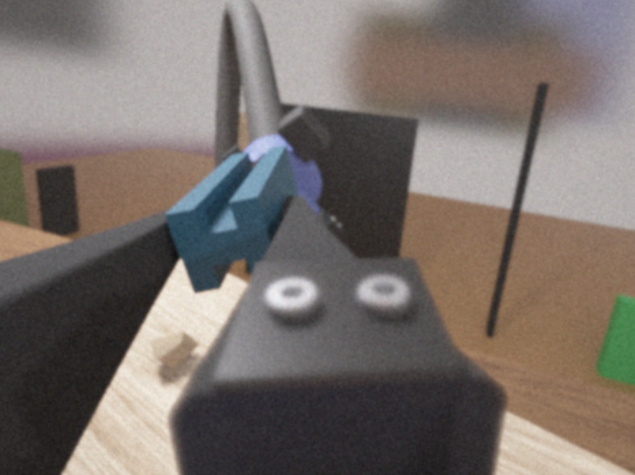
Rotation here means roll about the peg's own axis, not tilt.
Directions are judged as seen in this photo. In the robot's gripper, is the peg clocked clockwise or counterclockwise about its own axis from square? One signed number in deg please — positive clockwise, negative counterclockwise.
-10

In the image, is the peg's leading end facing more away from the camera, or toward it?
away

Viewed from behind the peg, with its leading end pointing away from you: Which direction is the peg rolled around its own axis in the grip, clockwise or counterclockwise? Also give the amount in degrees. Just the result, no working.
counterclockwise, 10°
